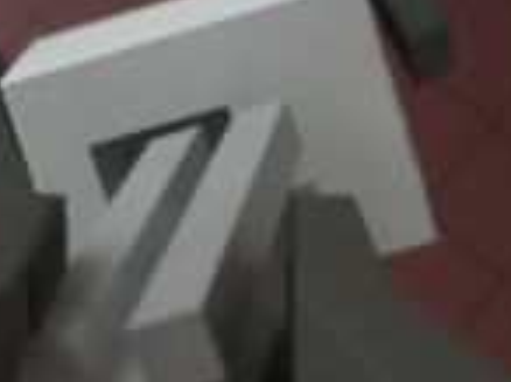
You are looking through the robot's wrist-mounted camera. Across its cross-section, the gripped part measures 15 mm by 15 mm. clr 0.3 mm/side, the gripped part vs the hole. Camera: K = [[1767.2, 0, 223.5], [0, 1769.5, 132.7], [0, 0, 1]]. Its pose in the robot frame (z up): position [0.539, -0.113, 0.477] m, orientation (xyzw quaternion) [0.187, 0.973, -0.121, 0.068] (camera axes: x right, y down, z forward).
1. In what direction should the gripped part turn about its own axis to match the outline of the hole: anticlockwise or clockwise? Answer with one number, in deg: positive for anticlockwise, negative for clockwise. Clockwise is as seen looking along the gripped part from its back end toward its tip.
-3

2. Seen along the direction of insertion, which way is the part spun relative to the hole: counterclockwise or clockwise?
It's spun counterclockwise.

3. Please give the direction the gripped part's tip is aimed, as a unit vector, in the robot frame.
[-0.13, -0.43, -0.89]

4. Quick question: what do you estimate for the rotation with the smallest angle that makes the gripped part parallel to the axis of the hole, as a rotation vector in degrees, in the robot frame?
[0, -4, 2]

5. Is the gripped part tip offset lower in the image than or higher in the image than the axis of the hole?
higher

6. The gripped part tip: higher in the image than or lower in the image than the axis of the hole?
higher

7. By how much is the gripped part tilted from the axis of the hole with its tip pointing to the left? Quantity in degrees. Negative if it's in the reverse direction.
-5

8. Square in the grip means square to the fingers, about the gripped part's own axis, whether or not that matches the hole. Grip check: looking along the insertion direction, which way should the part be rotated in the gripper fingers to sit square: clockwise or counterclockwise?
Clockwise

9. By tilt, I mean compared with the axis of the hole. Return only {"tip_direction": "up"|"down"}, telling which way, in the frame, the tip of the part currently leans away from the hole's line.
{"tip_direction": "up"}

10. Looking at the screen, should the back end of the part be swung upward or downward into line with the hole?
upward

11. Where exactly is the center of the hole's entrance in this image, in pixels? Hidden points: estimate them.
[179, 194]

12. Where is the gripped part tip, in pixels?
[242, 185]

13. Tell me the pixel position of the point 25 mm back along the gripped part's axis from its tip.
[210, 261]

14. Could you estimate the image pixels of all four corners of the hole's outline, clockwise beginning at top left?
[88, 145], [227, 105], [270, 241], [132, 280]

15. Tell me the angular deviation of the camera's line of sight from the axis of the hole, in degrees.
15

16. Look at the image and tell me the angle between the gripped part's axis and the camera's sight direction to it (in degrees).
17

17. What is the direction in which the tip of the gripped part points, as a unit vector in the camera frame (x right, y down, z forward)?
[0.13, -0.25, 0.96]

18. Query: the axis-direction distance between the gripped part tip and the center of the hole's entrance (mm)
4.0

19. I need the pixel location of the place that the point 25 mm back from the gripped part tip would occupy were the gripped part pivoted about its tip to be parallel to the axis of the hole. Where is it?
[232, 254]

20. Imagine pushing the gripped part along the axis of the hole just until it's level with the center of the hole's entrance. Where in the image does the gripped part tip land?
[243, 175]

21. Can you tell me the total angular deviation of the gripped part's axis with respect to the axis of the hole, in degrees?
5
